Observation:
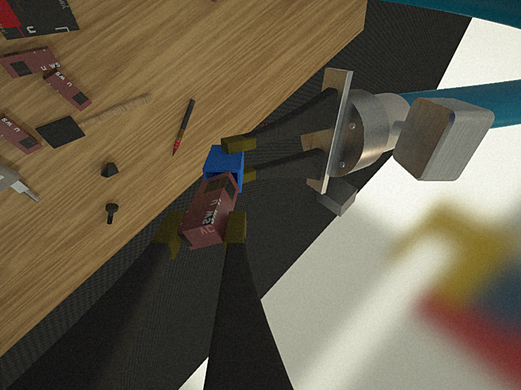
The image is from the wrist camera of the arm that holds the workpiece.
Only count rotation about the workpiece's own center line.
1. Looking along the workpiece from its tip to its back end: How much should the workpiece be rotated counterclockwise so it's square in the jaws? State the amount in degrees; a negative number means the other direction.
23
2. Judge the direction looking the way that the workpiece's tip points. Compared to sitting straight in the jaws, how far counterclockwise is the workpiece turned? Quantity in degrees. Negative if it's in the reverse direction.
23
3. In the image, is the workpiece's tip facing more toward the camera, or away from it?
away
